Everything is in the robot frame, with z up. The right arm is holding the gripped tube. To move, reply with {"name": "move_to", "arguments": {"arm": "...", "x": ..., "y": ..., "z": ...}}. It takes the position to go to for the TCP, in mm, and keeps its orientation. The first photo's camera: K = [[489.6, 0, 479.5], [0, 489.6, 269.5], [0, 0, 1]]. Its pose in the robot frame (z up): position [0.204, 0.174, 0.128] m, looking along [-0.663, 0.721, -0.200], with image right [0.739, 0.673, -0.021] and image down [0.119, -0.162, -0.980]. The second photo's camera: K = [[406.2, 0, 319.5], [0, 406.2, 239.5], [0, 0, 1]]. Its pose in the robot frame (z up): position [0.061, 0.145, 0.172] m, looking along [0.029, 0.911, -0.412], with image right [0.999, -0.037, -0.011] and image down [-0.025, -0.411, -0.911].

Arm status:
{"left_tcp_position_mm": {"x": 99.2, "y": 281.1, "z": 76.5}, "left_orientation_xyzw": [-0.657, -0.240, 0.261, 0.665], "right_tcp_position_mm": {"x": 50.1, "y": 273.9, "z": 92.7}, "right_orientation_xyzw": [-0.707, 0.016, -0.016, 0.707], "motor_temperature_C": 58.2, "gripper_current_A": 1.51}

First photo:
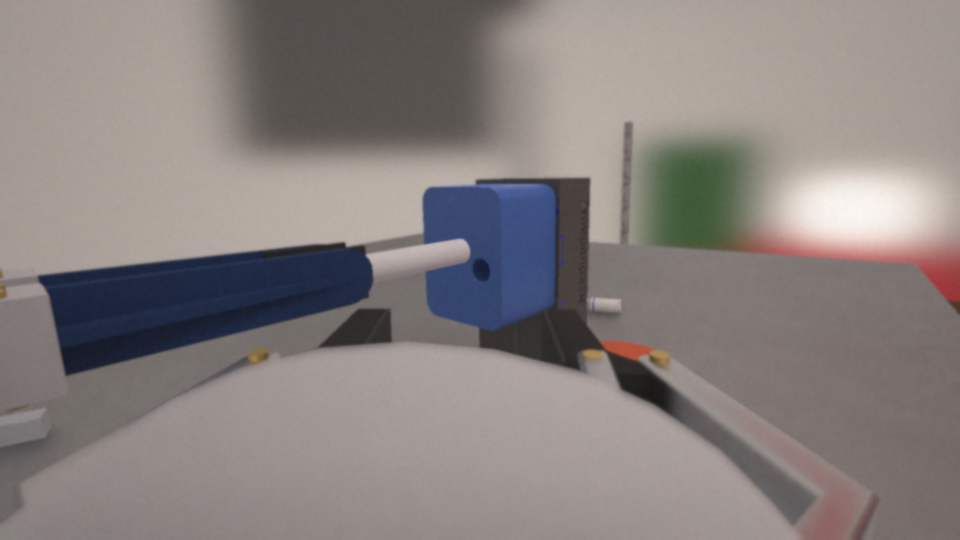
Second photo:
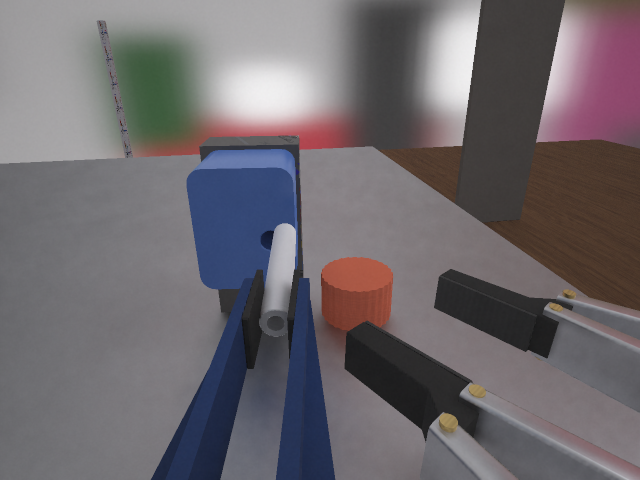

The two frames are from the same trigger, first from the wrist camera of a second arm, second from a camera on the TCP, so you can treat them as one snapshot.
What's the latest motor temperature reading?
58.2 C
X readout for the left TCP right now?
99.2 mm
